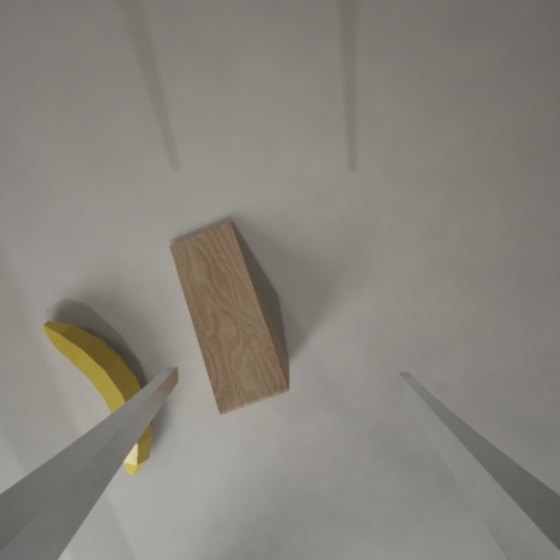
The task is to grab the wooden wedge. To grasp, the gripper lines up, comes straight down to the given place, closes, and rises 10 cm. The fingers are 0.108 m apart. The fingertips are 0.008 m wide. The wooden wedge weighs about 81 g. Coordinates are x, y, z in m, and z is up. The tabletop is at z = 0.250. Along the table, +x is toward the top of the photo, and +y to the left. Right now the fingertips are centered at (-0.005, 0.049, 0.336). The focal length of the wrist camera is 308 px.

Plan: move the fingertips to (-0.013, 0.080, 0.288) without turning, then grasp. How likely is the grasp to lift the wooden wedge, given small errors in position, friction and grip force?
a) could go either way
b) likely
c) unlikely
c
